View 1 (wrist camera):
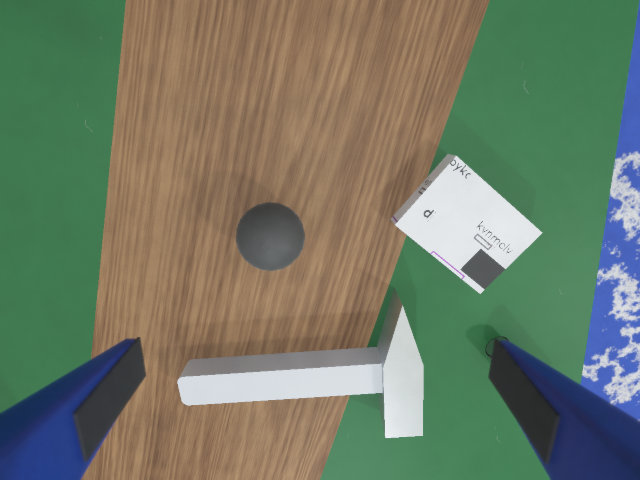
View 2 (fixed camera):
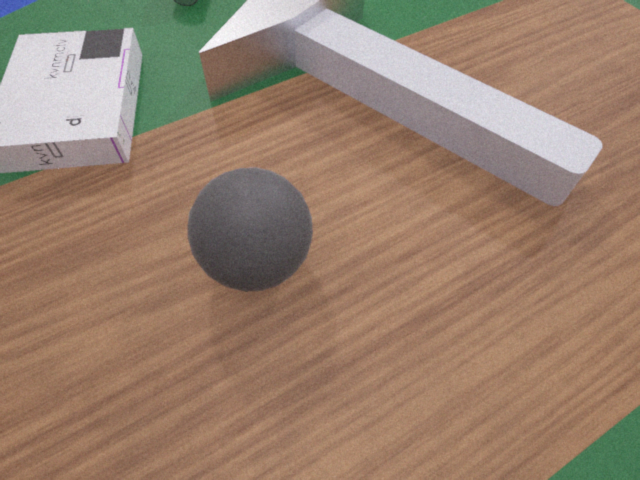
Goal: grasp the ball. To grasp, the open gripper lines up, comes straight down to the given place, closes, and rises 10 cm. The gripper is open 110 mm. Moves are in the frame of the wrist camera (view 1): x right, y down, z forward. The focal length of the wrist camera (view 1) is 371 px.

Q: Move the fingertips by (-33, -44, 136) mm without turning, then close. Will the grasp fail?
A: No.

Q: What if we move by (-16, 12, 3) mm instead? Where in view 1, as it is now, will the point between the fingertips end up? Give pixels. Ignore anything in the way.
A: (268, 392)

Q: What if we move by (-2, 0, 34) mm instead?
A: (313, 331)
